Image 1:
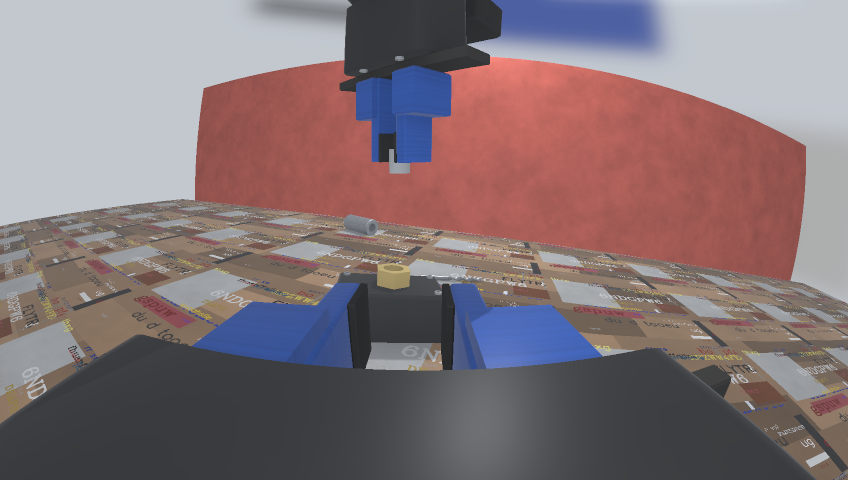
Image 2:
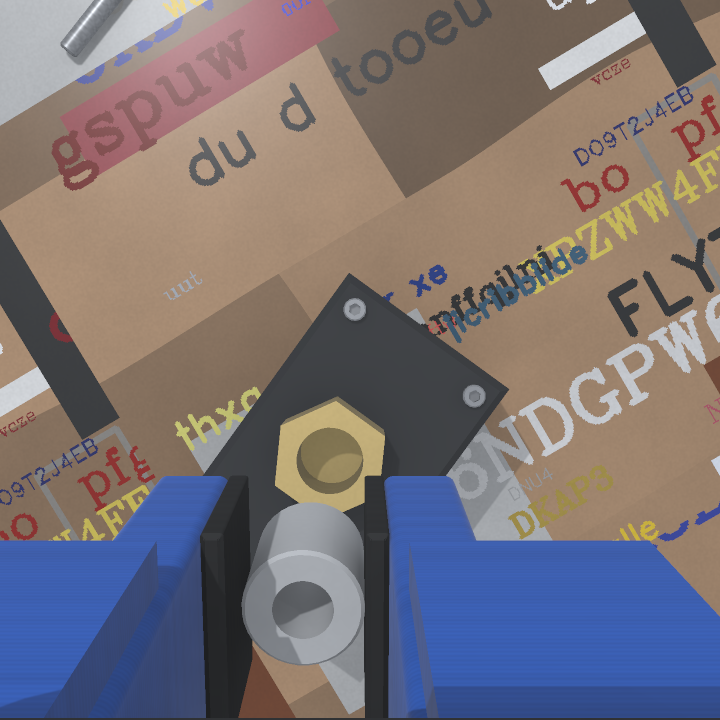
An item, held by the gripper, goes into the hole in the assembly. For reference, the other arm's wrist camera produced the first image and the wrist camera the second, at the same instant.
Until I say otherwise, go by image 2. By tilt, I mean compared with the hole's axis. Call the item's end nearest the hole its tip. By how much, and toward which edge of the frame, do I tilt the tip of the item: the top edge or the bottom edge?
7.2° toward the bottom edge

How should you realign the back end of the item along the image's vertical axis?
Tilt it up

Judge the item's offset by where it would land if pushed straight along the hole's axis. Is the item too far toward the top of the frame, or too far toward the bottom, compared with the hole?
Too far toward the bottom

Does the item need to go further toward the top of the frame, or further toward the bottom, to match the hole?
Further toward the top

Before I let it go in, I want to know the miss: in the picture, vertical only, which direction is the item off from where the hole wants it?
Down
